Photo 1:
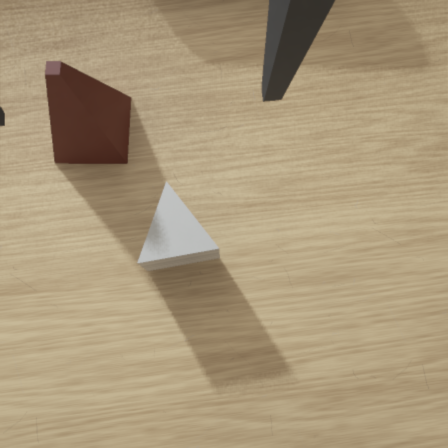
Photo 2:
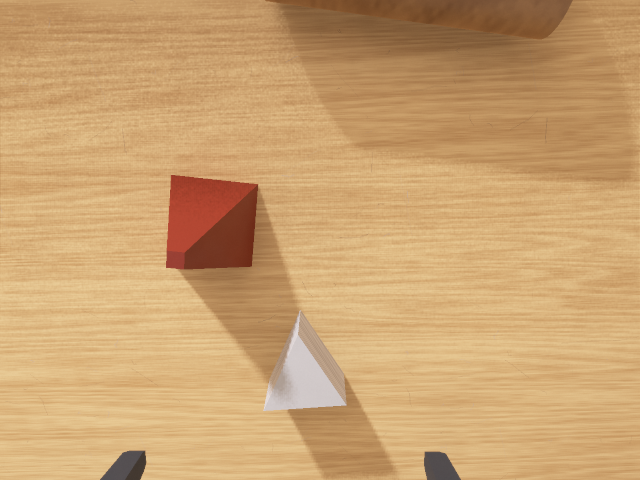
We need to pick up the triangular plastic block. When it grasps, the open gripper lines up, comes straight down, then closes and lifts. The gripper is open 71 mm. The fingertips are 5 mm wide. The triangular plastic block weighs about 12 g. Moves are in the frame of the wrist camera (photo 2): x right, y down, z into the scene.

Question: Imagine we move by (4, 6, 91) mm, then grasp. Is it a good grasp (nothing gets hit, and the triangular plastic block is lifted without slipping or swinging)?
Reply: Yes.

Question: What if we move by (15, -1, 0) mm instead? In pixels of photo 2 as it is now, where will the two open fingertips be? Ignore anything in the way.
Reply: (205, 452) and (483, 453)

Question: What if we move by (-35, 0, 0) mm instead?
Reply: (9, 456) and (287, 457)

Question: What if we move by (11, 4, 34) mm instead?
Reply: (216, 421) and (435, 422)
